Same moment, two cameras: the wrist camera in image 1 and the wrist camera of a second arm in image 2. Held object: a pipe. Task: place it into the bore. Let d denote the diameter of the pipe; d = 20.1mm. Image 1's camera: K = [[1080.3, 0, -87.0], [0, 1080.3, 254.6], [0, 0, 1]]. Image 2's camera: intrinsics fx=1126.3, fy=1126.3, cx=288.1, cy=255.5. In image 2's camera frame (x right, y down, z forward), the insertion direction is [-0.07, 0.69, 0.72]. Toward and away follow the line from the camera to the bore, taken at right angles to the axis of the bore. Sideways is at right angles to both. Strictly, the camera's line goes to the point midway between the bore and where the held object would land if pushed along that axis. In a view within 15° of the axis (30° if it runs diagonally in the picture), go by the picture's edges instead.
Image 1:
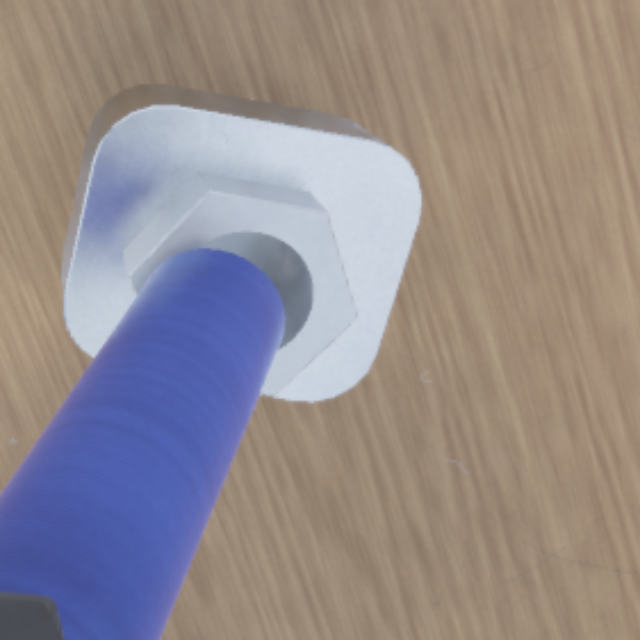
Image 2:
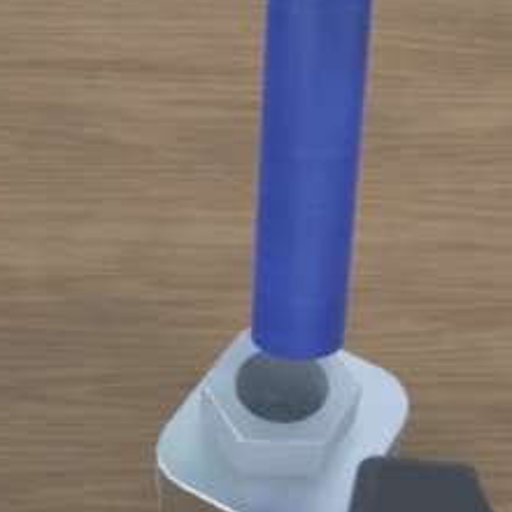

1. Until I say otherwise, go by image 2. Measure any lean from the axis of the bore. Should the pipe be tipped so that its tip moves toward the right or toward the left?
Its tip should move toward the left.

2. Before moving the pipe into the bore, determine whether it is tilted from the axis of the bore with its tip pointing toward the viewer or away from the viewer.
toward

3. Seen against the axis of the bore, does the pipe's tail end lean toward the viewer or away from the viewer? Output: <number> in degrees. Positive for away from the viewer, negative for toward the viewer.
22.0

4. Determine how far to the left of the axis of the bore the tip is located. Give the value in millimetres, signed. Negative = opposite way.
-2.3

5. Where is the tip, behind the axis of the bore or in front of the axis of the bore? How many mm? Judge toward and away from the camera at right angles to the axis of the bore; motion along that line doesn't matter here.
behind, 5.5 mm

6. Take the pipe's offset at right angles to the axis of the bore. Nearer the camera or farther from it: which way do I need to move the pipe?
Nearer the camera.
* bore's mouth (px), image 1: [242, 297]
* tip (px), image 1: [211, 313]
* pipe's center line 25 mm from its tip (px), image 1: [163, 401]
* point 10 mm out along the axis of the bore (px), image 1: [254, 320]
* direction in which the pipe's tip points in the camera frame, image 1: [0.46, -0.40, 0.80]
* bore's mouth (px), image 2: [281, 384]
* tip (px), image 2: [297, 337]
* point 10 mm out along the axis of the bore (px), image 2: [284, 355]
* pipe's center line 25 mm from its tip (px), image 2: [304, 229]
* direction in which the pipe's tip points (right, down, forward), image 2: [-0.05, 0.91, 0.40]
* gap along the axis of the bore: 9.6 mm
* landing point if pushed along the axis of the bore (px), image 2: [294, 365]
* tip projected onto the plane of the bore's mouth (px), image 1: [202, 290]

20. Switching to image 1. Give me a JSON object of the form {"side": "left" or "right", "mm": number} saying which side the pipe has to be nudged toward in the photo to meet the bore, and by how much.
{"side": "right", "mm": 4.9}

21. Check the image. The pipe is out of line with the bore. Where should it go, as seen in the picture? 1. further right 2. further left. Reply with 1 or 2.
1
